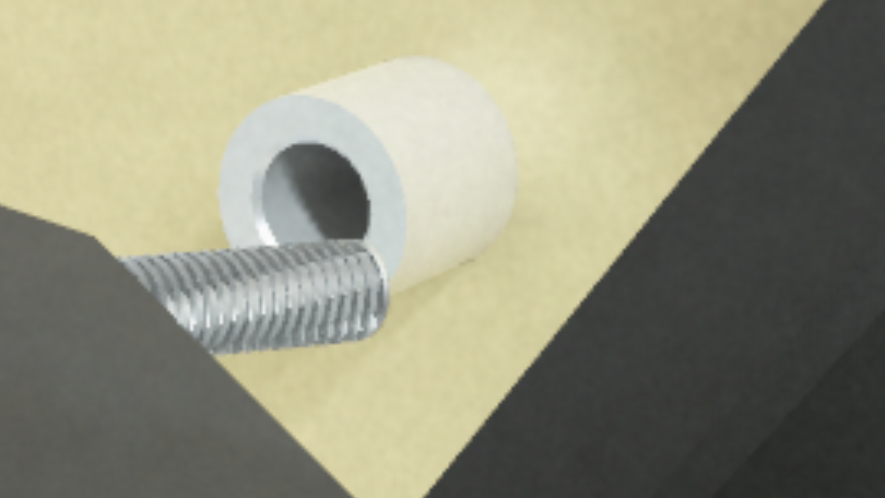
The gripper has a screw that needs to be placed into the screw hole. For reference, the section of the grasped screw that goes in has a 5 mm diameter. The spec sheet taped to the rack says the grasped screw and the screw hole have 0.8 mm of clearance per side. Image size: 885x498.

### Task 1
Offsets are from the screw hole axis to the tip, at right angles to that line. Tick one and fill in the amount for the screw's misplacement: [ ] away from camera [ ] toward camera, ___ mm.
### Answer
Toward camera, 6.2 mm

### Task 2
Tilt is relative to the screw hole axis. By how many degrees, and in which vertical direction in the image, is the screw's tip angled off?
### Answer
14° down

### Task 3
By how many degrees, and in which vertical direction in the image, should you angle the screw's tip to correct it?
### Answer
14° up

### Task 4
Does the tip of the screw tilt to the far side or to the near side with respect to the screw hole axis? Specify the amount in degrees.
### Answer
10° to the near side

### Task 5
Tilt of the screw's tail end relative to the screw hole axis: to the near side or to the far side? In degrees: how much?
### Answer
10° to the far side
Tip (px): x=358, y=290
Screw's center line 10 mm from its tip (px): x=190, y=305
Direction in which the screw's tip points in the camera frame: [0.85, -0.10, 0.51]
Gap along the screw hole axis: 7.0 mm
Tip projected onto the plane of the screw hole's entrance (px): x=439, y=254
